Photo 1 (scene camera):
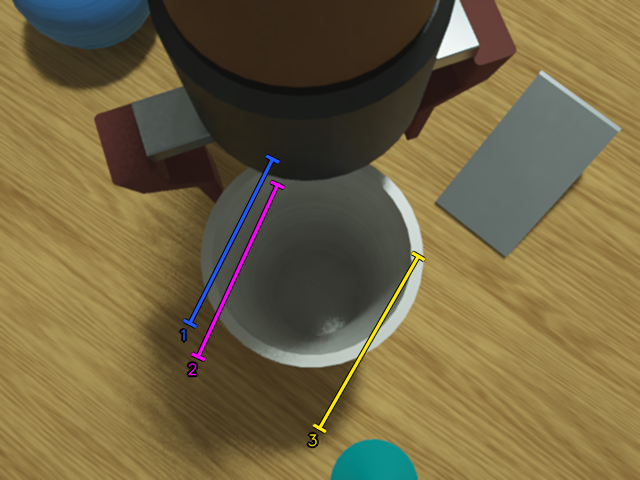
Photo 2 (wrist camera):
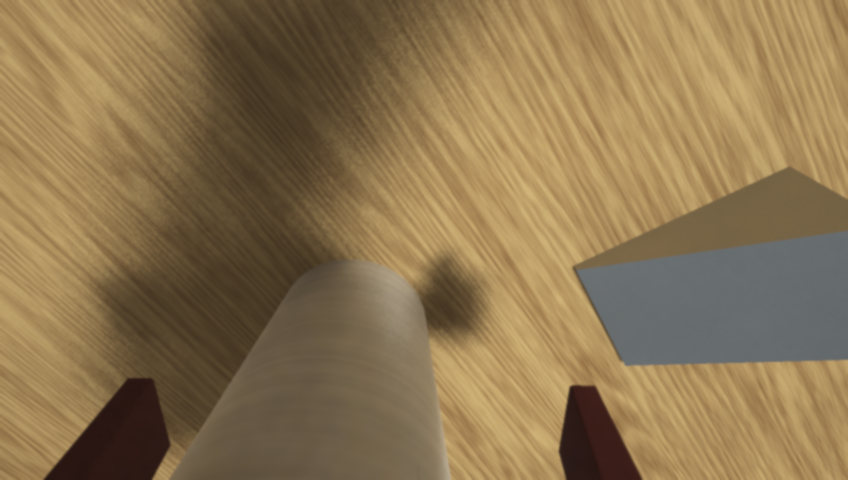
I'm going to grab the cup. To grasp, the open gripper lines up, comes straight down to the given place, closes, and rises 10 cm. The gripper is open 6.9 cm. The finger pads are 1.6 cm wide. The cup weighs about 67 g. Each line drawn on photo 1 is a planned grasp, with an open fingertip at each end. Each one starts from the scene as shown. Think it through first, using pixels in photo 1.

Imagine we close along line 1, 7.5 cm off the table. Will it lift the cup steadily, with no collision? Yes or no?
Open fingertips: (189, 323) and (272, 159)
Way in: clear.
The fingers overlap it by 3.5 cm from their tips.
They meet a corner or a slope.
That's too steep for friction to hold.
Answer: No

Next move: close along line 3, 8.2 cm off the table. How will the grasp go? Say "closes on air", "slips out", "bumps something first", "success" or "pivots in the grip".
Open fingertips: (319, 428) and (418, 256)
Way in: a finger hits the cup at (410, 228).
Answer: bumps something first
